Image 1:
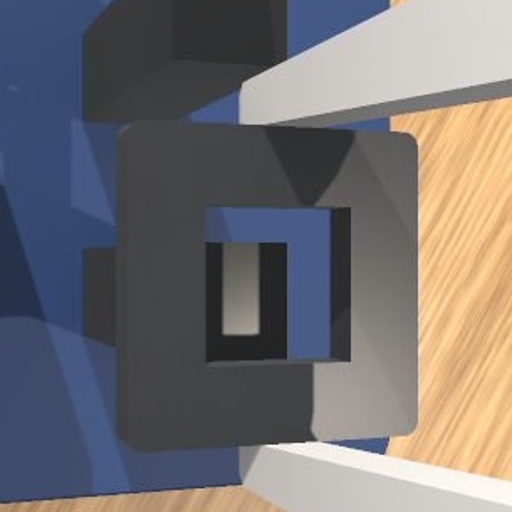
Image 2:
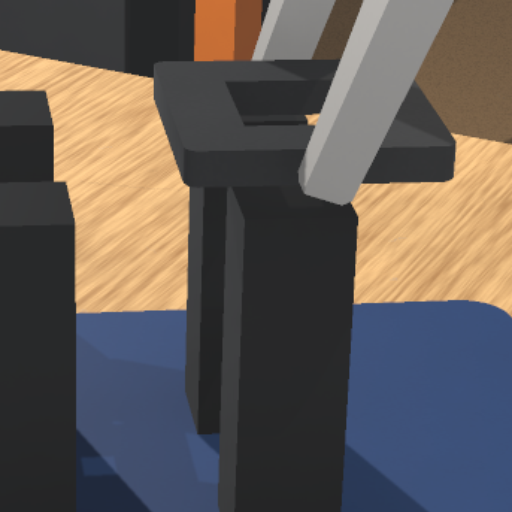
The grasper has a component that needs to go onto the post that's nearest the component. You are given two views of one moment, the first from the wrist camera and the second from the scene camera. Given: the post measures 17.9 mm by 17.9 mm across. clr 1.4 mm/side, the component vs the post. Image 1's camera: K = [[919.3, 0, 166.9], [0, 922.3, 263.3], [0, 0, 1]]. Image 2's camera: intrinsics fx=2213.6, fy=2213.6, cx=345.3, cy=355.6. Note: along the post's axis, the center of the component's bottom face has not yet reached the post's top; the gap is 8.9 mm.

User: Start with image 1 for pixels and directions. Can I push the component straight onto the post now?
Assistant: No. Move the component 0.31 cm down in the image. Then push it straight on.
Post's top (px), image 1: (230, 303)
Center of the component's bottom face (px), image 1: (262, 284)
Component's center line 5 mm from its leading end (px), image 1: (277, 284)
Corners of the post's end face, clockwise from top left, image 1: (171, 241), (286, 242), (286, 363), (171, 367)
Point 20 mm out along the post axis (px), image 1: (289, 310)
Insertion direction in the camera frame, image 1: [-0.30, 0.00, 0.95]
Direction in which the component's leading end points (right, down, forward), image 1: [-0.30, 0.00, 0.95]
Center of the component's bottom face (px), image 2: (298, 137)
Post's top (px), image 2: (291, 196)
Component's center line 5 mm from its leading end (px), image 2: (299, 107)
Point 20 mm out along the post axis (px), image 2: (297, 76)
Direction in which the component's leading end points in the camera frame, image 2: [-0.05, 0.90, 0.43]
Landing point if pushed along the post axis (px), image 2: (295, 189)
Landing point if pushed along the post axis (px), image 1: (237, 282)
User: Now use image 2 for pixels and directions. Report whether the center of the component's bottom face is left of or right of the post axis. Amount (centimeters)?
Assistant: Right, 0.05 cm
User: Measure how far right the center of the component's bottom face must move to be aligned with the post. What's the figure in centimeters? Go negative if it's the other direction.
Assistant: -0.05
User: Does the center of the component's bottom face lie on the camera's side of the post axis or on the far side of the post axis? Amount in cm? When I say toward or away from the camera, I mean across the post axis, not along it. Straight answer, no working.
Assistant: Far side, 0.32 cm
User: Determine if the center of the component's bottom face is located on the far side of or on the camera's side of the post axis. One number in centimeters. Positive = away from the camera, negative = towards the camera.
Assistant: 0.32
